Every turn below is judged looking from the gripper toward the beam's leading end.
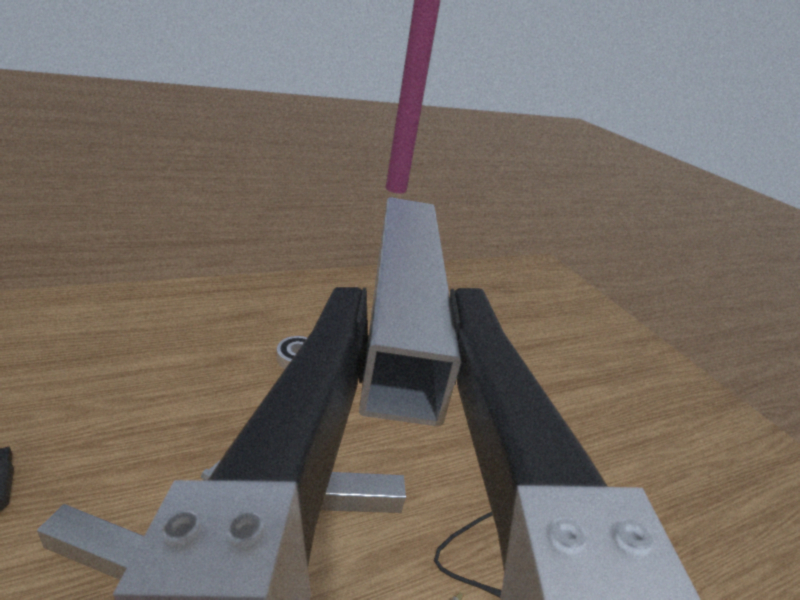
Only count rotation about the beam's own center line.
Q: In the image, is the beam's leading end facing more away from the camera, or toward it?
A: Away
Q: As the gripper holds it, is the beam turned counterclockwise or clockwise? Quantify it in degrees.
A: Clockwise, 9.5 degrees
